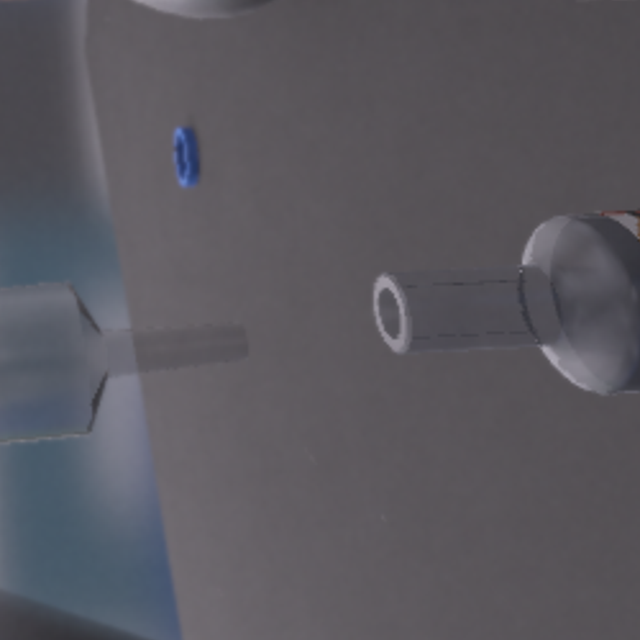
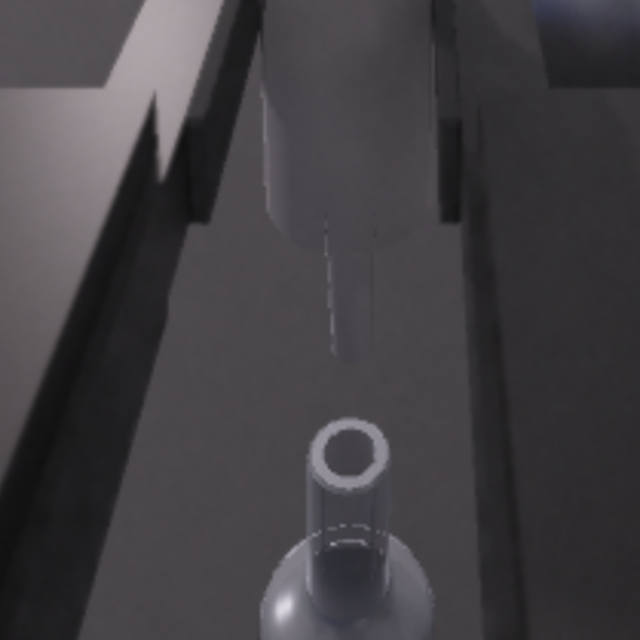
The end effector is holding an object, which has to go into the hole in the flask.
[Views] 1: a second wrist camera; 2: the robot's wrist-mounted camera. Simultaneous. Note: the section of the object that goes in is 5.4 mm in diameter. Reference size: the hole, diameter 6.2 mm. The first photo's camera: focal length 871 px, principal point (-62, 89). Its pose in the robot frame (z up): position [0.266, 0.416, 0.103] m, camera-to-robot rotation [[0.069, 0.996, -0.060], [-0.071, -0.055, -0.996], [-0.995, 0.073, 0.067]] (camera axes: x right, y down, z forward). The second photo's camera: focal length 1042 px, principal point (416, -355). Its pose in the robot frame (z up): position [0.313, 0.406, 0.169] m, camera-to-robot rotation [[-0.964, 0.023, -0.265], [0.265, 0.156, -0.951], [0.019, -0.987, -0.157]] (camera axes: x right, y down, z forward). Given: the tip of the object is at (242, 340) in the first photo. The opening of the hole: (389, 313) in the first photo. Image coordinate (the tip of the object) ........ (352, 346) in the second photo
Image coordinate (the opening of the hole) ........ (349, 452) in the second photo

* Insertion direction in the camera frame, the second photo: [-0.02, 0.99, 0.16]
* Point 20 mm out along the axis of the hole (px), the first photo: (223, 322)
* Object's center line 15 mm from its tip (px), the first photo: (115, 353)
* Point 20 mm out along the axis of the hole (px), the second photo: (351, 300)
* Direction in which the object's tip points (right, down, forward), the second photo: [0.00, 0.98, 0.21]
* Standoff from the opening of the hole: 19.3 mm
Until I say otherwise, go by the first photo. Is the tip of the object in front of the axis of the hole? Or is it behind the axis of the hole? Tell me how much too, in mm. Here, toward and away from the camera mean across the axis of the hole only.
5.1 mm in front
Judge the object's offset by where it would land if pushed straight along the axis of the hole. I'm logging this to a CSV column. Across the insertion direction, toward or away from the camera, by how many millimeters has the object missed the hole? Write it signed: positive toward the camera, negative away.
5.1
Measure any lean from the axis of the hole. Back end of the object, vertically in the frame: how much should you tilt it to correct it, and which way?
2°, up
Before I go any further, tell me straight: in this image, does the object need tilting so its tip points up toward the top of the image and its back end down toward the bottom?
No
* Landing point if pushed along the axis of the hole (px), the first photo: (411, 331)
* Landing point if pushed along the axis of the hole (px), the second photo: (350, 499)
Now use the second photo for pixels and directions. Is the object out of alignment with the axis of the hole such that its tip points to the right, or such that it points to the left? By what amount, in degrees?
1 degree right
